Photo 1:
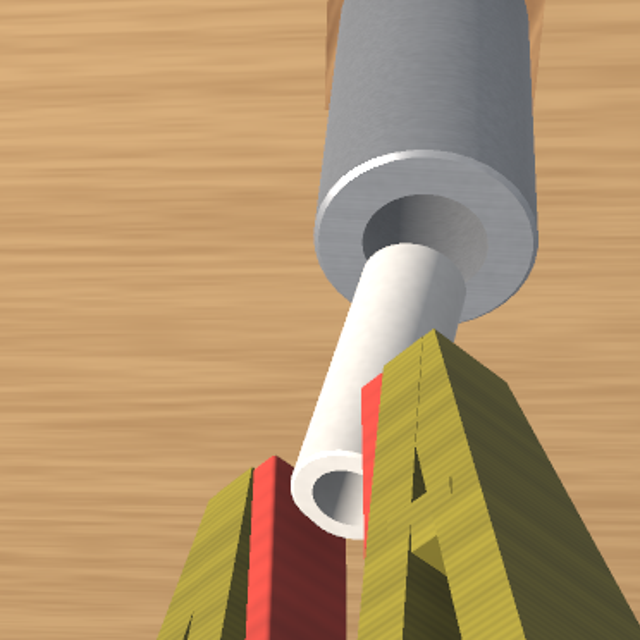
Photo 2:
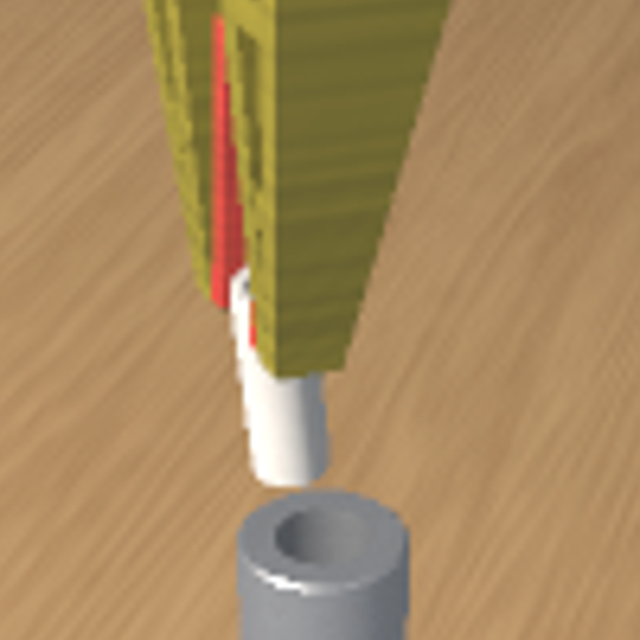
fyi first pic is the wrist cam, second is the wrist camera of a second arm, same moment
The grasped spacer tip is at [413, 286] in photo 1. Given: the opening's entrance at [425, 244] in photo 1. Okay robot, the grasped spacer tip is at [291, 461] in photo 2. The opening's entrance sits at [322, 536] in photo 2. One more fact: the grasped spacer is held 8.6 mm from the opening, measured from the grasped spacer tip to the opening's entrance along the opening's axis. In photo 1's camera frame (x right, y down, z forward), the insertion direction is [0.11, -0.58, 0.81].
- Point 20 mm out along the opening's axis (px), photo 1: [417, 427]
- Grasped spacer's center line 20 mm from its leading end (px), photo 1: [354, 480]
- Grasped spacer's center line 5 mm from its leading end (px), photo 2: [287, 422]
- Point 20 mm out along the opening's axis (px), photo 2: [320, 363]
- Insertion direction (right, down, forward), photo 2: [-0.02, 0.83, 0.55]
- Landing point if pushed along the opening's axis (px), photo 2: [293, 533]
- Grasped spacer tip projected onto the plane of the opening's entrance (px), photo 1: [417, 214]

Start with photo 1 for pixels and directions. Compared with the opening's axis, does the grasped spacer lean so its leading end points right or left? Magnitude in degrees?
Right, 9 deg

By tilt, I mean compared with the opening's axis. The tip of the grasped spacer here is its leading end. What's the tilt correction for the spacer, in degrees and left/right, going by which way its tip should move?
9° left

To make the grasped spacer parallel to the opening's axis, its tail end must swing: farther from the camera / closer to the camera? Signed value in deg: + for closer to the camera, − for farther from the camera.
-1

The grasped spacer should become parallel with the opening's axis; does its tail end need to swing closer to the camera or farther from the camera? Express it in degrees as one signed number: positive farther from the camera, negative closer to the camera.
1

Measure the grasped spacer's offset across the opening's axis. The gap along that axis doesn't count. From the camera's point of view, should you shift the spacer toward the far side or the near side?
The far side

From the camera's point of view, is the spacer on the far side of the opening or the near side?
The near side
